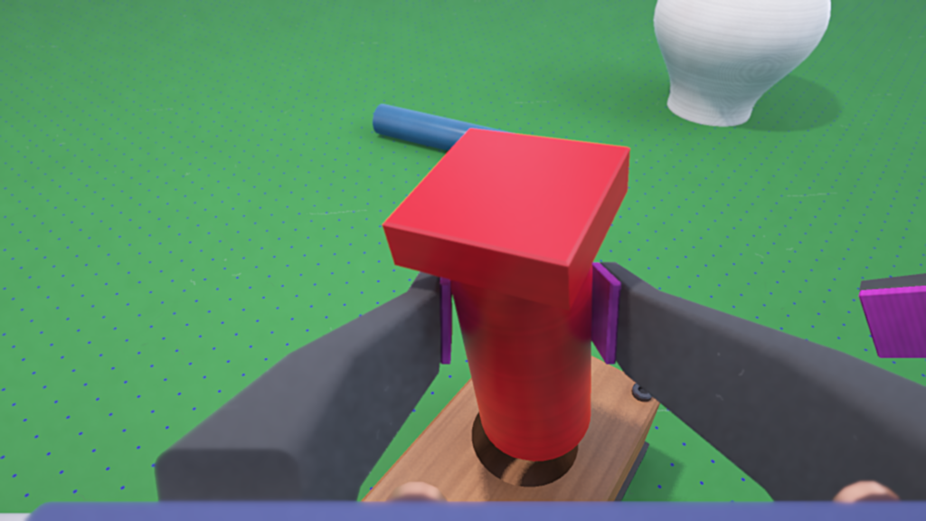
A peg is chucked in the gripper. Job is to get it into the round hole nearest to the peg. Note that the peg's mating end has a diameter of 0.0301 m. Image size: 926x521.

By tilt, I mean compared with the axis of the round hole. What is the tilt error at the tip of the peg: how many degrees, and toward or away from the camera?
4° away from the camera
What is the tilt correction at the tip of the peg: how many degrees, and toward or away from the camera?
4° toward the camera
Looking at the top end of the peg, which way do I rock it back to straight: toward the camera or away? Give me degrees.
Away from the camera, 4°
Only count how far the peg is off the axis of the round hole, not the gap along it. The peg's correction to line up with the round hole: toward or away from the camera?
Toward
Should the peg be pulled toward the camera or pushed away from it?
pulled
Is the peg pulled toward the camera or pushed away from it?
pushed
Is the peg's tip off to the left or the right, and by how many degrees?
The right, 9°
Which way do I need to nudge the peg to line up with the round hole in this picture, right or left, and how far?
Left, 2 mm
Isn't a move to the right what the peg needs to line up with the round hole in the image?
No
